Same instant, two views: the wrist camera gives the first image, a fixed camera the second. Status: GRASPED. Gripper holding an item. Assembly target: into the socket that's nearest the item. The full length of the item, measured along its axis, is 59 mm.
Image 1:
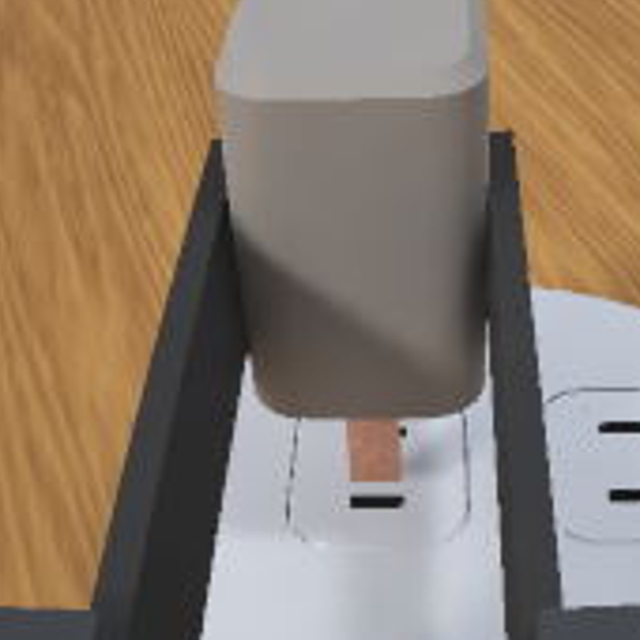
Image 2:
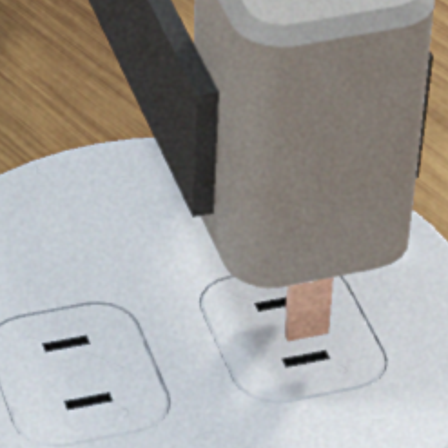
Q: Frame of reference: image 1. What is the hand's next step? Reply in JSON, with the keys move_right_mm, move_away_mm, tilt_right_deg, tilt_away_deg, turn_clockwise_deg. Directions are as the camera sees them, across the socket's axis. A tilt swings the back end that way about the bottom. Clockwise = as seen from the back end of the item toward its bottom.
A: {"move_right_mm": 0.0, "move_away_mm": 0.3, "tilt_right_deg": 0, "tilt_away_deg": 0, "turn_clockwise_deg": 0}
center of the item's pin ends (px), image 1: (377, 444)
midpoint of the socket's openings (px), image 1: (379, 465)
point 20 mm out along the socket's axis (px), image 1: (371, 348)
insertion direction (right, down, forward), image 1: [0.00, 0.81, 0.59]
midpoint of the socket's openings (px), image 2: (291, 330)
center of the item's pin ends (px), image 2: (292, 308)
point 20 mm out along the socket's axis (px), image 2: (298, 226)
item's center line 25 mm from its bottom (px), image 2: (300, 174)
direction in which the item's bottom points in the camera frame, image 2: [0.03, 0.73, 0.68]
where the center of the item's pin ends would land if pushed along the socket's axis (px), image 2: (291, 329)
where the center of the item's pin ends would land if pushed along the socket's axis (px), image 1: (379, 467)
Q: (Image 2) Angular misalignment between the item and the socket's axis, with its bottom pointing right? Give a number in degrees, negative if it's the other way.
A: 0.1
